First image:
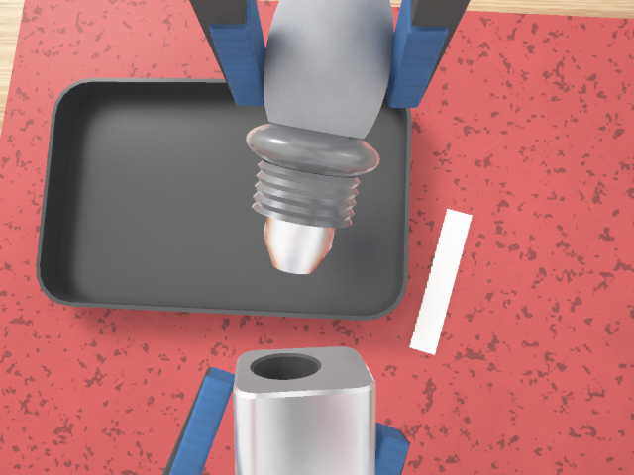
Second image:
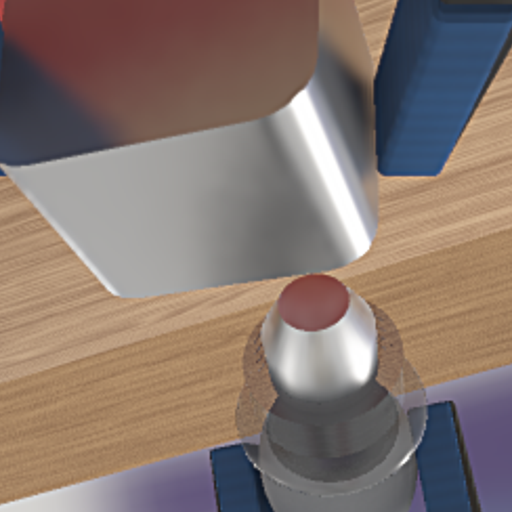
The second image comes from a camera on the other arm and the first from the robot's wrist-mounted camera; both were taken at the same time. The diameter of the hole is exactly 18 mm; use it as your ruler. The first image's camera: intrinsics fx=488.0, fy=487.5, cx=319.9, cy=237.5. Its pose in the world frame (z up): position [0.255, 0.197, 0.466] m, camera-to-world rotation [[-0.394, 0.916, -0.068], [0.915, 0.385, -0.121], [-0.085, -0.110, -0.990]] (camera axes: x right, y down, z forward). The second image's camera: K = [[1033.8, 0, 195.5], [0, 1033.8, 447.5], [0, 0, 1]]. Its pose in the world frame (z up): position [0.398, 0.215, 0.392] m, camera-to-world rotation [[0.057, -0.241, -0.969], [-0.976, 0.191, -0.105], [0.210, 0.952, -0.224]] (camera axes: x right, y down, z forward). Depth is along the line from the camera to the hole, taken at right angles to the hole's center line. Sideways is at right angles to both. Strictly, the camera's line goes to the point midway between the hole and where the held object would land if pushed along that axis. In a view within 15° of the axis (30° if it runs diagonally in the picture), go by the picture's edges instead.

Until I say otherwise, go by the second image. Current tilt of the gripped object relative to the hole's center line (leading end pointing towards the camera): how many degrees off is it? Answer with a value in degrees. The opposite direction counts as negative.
-3

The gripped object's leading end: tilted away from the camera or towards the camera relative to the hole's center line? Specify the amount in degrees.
Away, 3°

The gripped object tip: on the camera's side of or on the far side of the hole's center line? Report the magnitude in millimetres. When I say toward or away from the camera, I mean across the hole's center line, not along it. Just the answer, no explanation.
Camera's side, 3.2 mm
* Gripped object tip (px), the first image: (293, 267)
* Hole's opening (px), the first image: (285, 365)
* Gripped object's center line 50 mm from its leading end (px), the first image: (327, 66)
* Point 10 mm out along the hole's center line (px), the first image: (285, 330)
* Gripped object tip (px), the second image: (313, 302)
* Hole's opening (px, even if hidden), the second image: (271, 161)
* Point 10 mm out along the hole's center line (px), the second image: (293, 205)
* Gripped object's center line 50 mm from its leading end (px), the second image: (338, 463)
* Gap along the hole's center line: 28.1 mm
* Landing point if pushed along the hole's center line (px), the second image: (255, 193)
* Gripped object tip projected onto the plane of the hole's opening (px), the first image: (294, 371)

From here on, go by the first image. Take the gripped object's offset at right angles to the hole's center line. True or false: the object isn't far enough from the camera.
True
